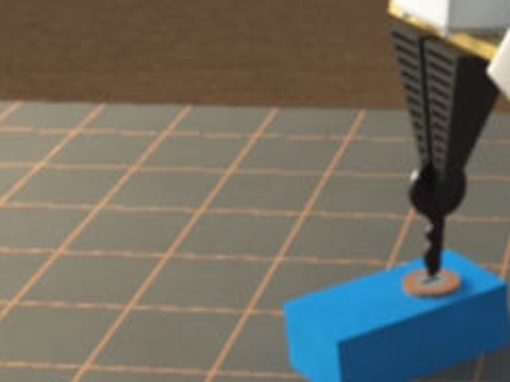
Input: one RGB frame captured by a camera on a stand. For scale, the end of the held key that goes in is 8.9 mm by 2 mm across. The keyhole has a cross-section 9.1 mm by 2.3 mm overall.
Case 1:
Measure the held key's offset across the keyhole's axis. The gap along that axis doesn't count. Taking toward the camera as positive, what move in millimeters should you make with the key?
-8.4 mm

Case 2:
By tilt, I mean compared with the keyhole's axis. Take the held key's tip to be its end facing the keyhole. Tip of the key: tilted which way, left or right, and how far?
7° to the left
